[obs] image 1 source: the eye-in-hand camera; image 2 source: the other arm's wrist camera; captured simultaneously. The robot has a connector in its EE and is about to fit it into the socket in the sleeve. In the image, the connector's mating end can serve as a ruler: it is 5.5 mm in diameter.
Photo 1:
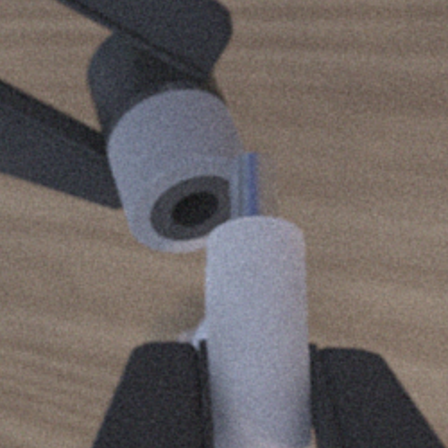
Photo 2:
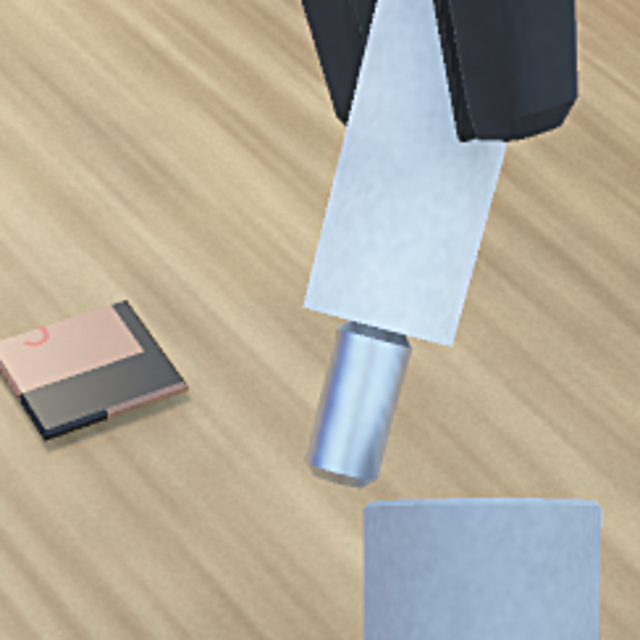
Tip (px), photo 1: x=253, y=161
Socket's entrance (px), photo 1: x=194, y=209
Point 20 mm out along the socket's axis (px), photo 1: x=241, y=339
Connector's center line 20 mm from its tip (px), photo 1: x=256, y=315
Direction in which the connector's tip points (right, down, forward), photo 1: [0.04, -0.92, 0.40]
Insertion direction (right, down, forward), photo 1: [-0.22, -0.83, 0.52]
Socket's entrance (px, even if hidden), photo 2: x=481, y=502
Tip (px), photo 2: x=338, y=480
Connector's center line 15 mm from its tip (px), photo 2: x=392, y=268
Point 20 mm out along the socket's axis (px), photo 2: x=485, y=208
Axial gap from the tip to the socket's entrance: 1.6 mm
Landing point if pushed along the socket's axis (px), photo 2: x=338, y=503
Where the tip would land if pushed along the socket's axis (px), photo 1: x=249, y=151
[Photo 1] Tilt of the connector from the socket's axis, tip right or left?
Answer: Right
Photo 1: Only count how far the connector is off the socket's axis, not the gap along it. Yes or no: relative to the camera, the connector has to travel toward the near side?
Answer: No
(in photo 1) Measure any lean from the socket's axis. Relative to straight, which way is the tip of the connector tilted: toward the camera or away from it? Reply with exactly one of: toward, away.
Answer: toward
